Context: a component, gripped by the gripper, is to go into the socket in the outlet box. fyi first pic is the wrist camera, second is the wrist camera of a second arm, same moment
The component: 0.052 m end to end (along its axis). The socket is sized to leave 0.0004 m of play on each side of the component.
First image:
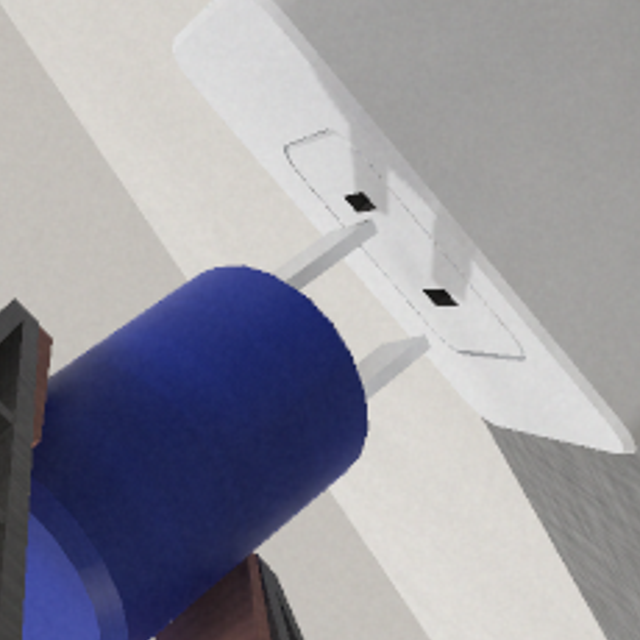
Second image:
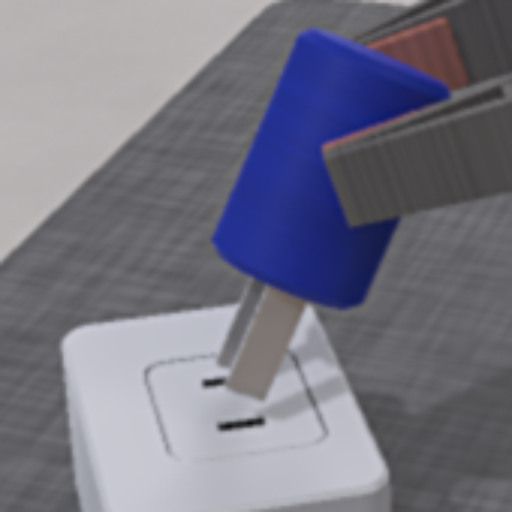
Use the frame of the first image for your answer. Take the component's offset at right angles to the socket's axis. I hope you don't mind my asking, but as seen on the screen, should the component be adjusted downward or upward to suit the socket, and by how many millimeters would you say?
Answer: Upward, 1.4 mm

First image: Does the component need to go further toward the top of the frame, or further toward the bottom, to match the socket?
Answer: Further toward the top

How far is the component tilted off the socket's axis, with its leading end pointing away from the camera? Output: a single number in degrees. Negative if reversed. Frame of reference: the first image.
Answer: 30.6

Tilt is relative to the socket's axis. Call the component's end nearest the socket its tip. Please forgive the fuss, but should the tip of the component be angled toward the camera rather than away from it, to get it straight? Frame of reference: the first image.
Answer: Yes

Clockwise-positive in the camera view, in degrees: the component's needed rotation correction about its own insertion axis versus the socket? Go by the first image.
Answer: -7.3°

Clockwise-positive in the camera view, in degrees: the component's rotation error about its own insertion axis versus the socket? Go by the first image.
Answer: 7.3°
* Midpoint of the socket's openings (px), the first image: (400, 250)
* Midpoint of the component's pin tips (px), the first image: (382, 288)
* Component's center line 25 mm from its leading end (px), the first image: (220, 412)
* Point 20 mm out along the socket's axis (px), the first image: (258, 390)
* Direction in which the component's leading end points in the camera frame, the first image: [0.66, -0.57, 0.49]
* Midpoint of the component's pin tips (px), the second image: (238, 383)
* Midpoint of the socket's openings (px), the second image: (233, 402)
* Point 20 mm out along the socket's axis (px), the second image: (226, 285)
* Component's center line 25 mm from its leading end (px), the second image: (304, 229)
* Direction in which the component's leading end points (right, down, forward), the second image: [-0.39, 0.90, 0.21]
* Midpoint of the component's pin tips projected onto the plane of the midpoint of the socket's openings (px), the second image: (239, 406)
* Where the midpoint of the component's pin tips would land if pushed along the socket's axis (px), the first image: (410, 260)

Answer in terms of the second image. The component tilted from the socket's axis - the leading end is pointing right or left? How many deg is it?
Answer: 26.0° left

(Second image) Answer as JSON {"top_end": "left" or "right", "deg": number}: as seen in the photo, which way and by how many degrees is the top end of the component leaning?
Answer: {"top_end": "right", "deg": 26.0}
